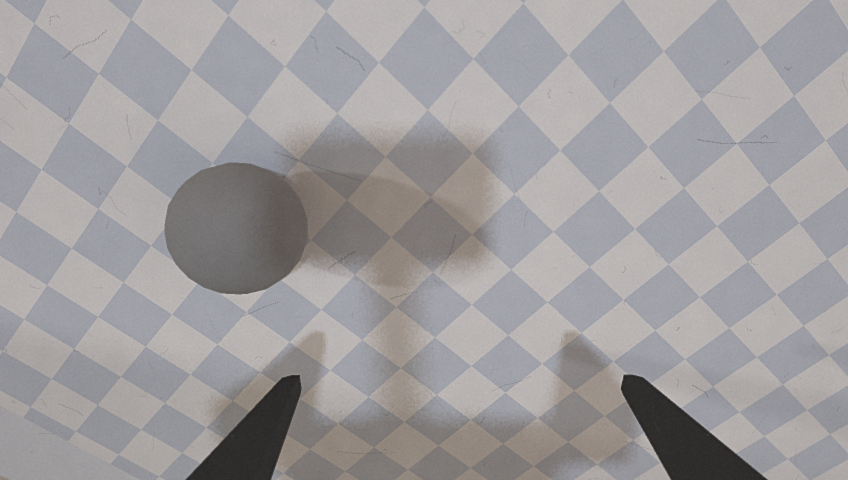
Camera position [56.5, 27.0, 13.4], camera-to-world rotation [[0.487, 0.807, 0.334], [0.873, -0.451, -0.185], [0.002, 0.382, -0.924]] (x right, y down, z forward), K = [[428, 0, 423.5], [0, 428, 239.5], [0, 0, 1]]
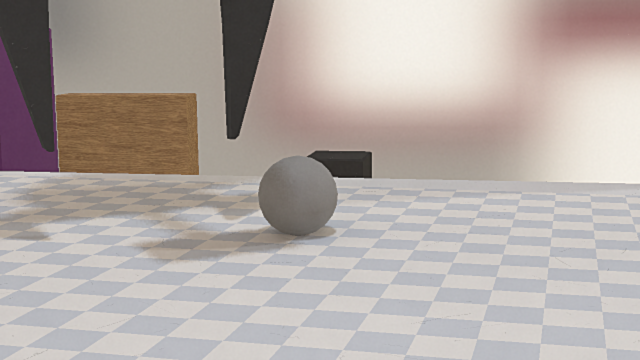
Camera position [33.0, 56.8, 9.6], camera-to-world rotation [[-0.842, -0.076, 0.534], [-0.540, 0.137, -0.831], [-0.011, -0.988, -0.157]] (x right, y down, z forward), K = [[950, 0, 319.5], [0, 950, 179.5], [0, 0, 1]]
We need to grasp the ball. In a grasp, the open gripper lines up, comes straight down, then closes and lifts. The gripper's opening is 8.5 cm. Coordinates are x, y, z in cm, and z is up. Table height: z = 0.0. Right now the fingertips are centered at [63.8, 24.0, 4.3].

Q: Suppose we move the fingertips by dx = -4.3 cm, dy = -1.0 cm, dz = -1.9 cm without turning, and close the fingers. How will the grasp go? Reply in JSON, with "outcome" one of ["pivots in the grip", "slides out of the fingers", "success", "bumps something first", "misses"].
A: {"outcome": "bumps something first"}

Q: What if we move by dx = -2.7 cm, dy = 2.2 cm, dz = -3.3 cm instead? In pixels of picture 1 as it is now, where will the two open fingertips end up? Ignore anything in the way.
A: [336, 218] and [615, 218]

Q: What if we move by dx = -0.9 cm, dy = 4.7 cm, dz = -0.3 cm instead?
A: [440, 273] and [790, 273]
